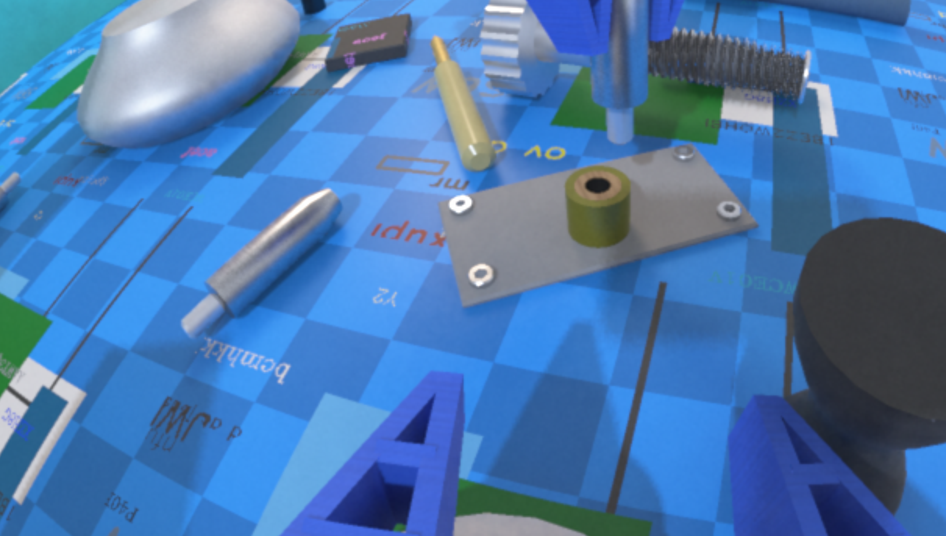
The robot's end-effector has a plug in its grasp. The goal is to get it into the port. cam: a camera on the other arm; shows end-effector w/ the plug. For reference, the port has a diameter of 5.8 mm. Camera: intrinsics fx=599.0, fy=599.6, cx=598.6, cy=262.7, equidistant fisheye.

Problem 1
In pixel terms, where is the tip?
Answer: (620, 139)
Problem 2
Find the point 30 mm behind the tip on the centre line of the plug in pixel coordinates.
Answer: (618, 8)
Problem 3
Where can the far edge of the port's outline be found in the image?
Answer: (597, 177)
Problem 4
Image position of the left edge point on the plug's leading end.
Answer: (611, 139)
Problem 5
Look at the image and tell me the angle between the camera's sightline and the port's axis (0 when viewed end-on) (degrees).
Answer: 51.7°
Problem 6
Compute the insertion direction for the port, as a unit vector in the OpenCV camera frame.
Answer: [0.02, 0.70, 0.72]
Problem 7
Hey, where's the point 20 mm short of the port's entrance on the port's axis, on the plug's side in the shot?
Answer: (595, 106)
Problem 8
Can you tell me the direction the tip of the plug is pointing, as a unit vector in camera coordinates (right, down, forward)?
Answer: [0.03, 0.70, 0.71]
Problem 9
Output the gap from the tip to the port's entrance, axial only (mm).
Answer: 9 mm
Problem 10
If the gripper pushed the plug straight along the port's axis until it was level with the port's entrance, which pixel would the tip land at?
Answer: (619, 172)
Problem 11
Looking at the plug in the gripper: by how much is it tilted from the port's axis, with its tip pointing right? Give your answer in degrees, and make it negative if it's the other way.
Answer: +0.6
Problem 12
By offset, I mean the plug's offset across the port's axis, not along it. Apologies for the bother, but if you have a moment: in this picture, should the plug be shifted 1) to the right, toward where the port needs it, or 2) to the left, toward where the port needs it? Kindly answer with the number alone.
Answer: 2
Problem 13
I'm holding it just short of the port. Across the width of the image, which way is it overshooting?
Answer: To the right.
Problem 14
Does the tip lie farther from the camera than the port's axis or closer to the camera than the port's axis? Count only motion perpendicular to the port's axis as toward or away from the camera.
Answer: farther
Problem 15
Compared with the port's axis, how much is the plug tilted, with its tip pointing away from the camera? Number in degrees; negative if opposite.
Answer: -0.1
